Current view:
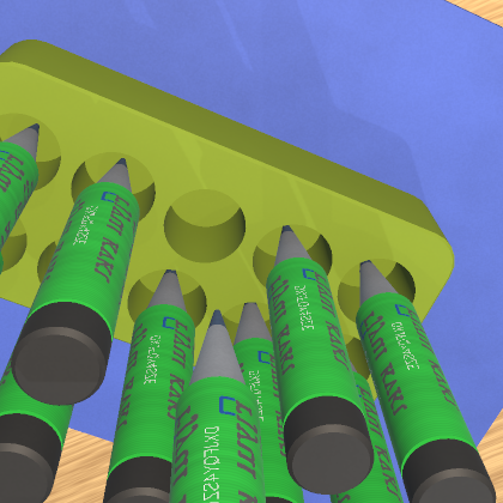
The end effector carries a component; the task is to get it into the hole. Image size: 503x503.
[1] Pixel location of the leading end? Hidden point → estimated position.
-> (217, 312)

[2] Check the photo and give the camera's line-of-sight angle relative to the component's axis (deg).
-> 33°

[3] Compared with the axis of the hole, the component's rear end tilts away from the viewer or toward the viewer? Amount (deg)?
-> 0°

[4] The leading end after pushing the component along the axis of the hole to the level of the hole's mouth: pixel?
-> (217, 254)

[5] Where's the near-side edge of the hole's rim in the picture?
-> (205, 189)

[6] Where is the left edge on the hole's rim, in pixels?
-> (163, 226)

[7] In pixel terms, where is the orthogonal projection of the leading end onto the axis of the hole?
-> (203, 280)

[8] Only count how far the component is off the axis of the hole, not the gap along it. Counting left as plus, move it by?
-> 3.6 mm

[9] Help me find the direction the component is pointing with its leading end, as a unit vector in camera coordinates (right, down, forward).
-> [-0.04, -0.32, 0.95]

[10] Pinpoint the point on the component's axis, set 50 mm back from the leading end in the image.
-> (217, 461)

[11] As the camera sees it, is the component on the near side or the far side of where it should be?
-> the far side

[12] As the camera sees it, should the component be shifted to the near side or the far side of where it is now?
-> the near side
